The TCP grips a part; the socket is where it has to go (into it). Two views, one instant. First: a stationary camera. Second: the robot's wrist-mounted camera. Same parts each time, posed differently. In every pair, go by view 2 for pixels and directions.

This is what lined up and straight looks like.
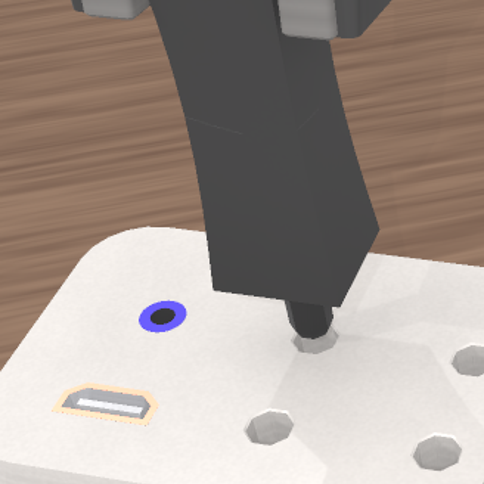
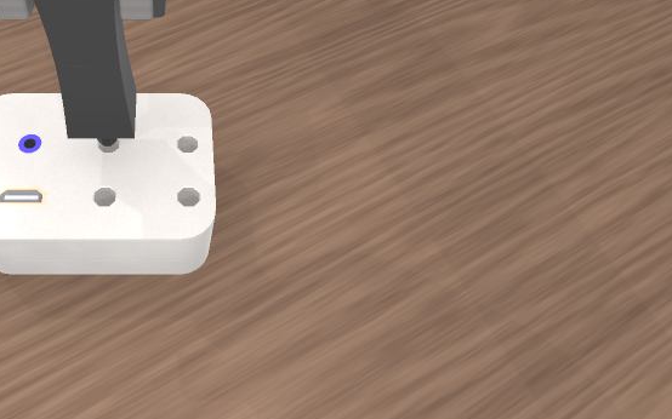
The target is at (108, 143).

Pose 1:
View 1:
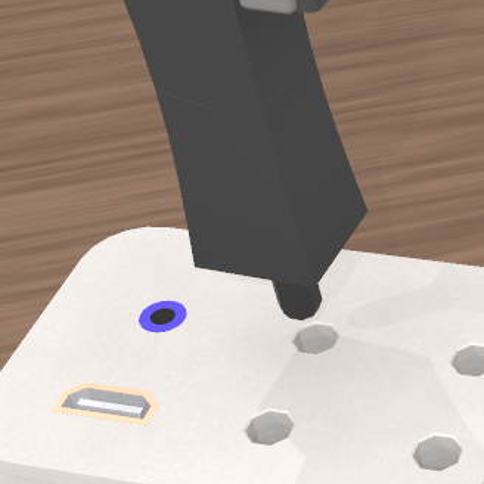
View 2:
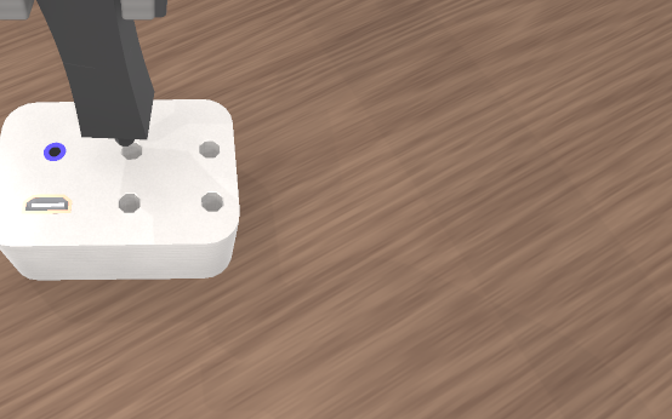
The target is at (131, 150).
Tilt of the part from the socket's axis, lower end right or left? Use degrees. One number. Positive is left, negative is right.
-3

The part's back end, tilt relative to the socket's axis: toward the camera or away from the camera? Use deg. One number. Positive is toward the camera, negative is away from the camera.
-1

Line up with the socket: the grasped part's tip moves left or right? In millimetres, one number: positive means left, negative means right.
-1
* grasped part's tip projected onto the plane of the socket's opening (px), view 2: (127, 149)

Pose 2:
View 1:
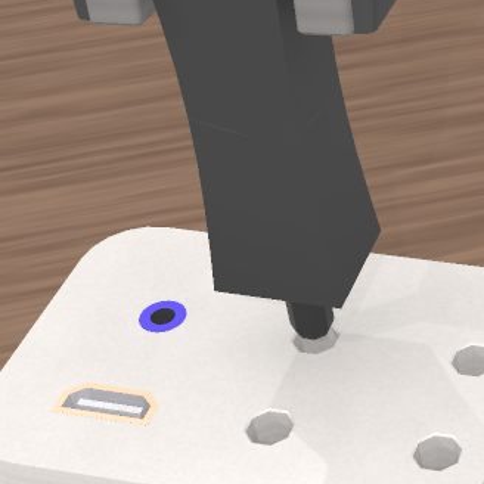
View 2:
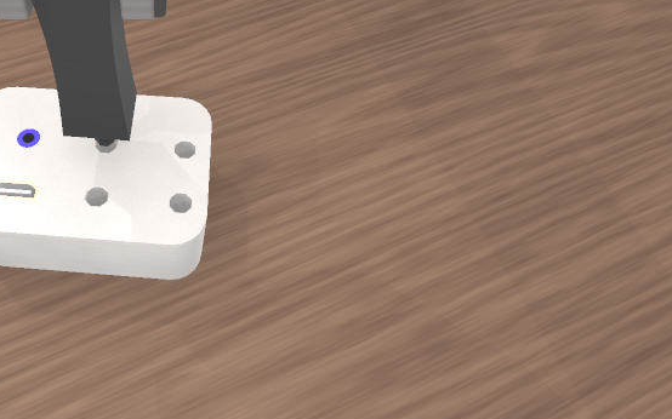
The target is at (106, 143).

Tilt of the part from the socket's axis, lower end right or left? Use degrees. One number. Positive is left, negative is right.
0

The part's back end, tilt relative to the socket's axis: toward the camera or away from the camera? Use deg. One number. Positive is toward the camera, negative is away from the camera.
0

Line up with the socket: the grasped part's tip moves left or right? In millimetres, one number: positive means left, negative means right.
0
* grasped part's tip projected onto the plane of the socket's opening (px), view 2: (106, 143)

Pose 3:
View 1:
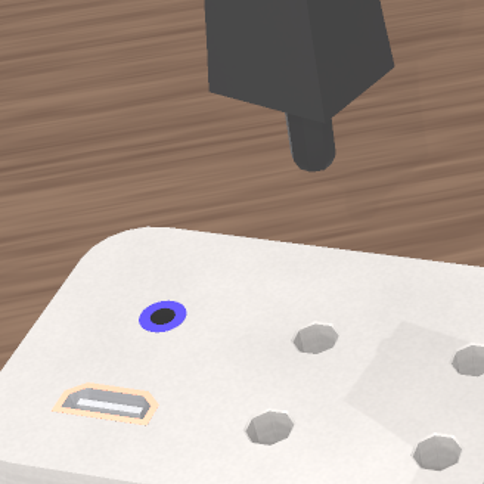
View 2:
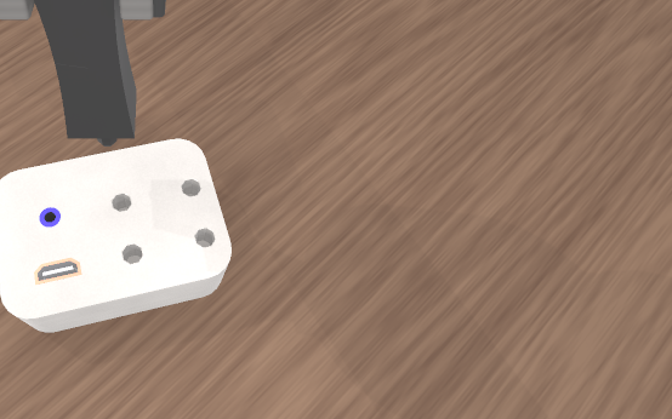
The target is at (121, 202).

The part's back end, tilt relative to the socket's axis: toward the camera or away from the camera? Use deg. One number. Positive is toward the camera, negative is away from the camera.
-5

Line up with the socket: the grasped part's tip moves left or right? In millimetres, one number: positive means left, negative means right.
0
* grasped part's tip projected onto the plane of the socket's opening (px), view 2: (115, 173)

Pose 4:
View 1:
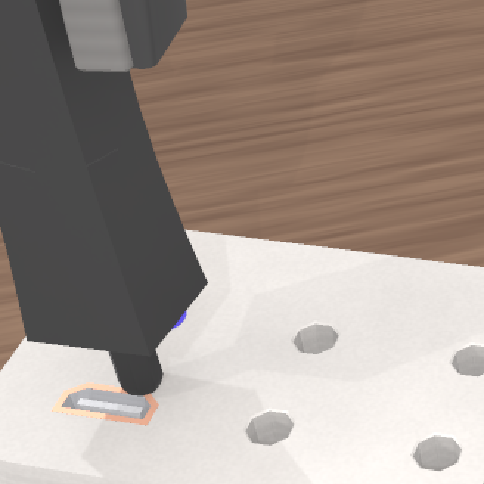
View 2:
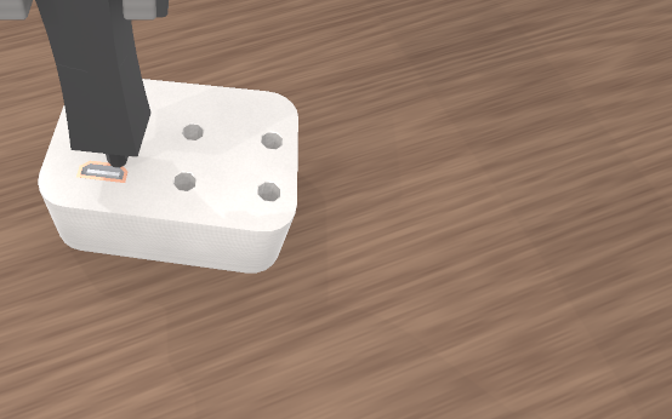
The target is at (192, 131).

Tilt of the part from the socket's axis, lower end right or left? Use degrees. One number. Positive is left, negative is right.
-2

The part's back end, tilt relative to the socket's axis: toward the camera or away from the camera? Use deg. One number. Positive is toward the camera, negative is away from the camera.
-6

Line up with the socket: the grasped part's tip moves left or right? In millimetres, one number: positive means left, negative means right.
-26
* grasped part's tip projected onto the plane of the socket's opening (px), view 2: (118, 163)

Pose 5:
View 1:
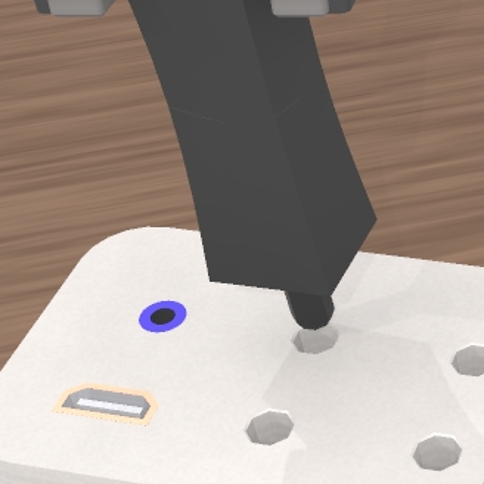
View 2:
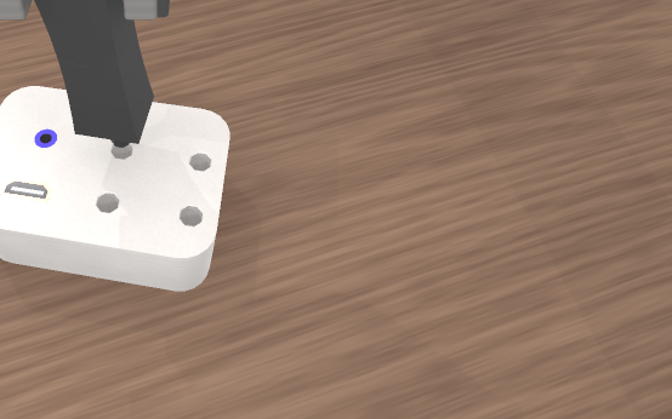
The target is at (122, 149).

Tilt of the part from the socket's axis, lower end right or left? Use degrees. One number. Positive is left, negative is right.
-3

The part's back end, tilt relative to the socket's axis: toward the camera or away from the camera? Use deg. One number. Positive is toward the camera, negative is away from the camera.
-1

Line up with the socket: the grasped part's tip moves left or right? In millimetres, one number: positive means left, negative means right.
0
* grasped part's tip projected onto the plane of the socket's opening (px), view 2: (122, 145)
